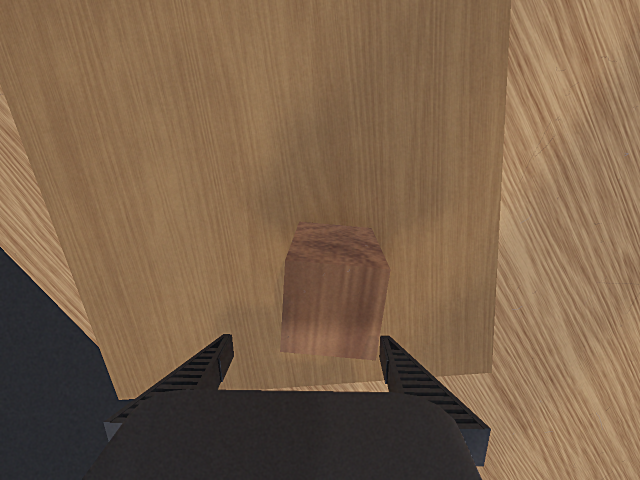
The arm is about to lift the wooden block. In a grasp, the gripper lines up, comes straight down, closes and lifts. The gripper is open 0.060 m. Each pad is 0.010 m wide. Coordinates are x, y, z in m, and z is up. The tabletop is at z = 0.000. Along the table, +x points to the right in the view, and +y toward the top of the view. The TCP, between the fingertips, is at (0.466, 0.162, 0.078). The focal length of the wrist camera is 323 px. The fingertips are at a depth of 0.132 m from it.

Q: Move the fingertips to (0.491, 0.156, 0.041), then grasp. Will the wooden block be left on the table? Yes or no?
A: Yes

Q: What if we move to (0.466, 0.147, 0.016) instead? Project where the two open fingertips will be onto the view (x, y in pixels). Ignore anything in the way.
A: (263, 303) and (362, 304)

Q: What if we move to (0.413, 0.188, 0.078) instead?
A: (93, 285) and (245, 285)
